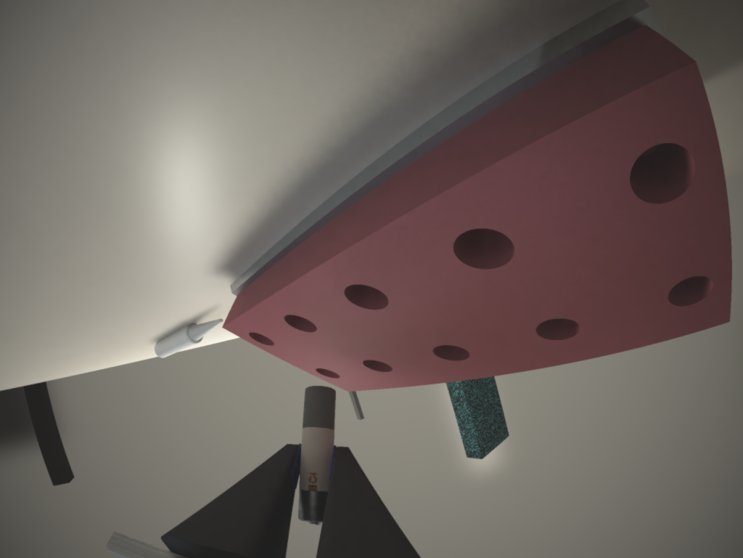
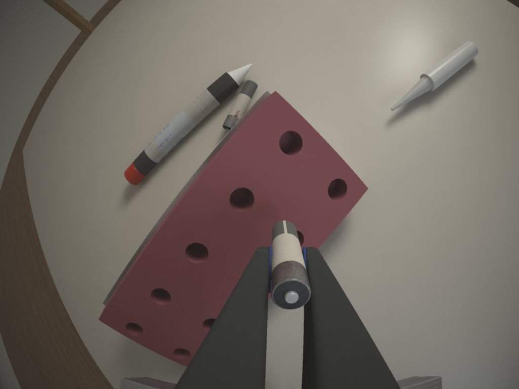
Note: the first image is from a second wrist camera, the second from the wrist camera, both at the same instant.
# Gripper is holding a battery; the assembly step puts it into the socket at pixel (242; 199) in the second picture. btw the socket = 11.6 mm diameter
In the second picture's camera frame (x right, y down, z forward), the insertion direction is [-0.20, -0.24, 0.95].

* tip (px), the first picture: [320, 389]
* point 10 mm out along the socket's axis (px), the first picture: [371, 391]
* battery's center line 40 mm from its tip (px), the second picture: [290, 287]
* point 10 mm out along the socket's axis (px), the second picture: [244, 205]
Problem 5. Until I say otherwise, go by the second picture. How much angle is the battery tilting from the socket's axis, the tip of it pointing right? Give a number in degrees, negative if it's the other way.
14
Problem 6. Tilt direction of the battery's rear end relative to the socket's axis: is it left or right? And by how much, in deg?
left, 14 deg
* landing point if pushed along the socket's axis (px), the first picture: [334, 346]
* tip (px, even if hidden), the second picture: [284, 231]
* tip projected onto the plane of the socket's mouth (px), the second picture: [274, 219]
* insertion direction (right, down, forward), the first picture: [0.24, -0.81, 0.53]
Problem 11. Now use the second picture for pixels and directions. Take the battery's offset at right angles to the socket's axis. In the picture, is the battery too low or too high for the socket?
It's too low in the picture.
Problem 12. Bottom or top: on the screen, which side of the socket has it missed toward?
bottom
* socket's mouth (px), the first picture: [377, 366]
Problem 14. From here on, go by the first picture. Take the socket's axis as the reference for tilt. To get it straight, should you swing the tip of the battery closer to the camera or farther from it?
closer
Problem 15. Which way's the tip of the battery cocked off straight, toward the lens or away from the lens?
Away
